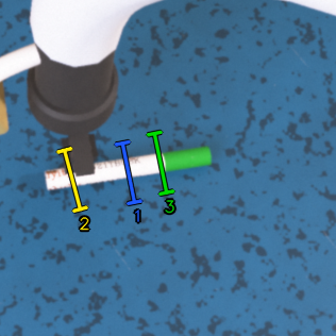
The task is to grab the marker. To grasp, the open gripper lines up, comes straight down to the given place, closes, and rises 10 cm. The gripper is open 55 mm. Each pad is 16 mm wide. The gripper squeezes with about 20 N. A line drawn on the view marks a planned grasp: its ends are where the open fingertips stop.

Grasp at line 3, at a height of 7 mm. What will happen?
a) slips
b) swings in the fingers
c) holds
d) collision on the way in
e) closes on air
c
